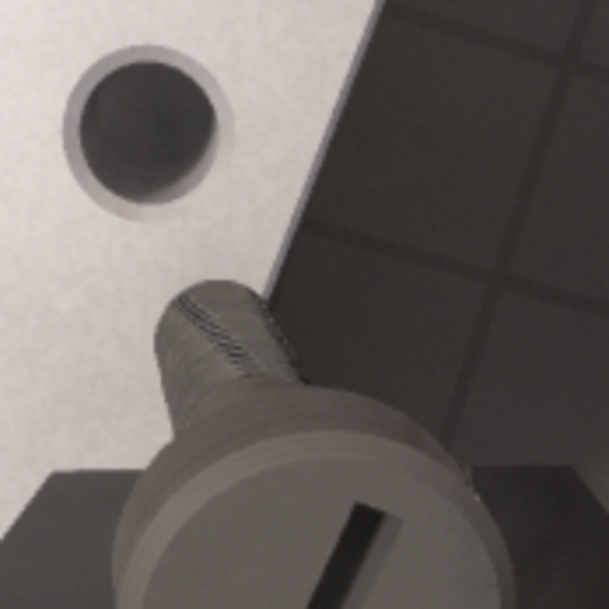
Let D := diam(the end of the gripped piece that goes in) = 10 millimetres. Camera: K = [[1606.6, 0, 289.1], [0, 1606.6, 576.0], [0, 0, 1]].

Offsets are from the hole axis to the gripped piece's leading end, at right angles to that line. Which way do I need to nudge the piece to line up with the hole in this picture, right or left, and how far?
Left, 5.0 mm
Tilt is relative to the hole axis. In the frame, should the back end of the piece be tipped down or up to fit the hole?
up
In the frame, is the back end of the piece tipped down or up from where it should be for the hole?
down
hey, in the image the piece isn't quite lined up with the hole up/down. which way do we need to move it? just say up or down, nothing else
up
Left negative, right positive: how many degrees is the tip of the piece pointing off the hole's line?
-4°
